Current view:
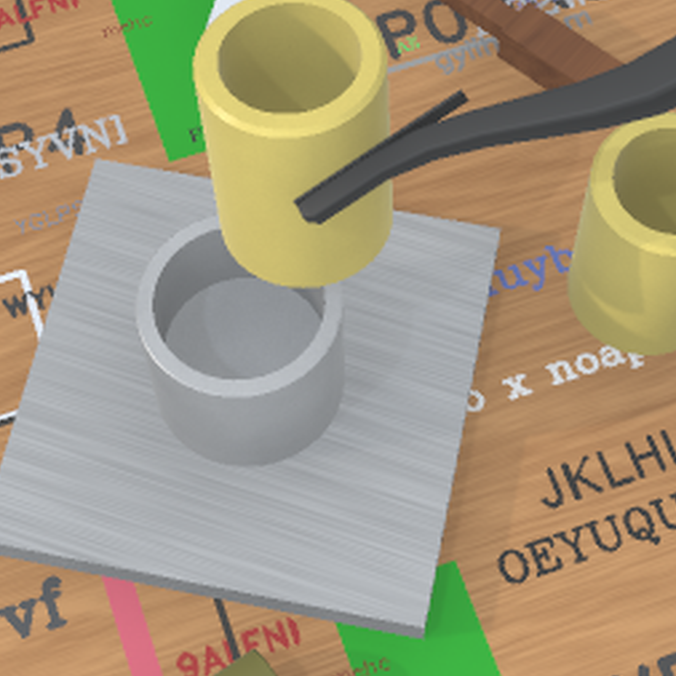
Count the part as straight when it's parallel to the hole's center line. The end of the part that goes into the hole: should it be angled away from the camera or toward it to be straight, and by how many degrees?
Away from the camera, 6°
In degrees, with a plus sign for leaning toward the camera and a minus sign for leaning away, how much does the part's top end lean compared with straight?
-6°
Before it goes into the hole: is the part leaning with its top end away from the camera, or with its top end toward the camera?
away
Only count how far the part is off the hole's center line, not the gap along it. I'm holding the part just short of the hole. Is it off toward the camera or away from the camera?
It's off away from the camera.
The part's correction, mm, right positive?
-16.7 mm
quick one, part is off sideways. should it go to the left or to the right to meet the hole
to the left
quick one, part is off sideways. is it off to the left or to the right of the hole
to the right
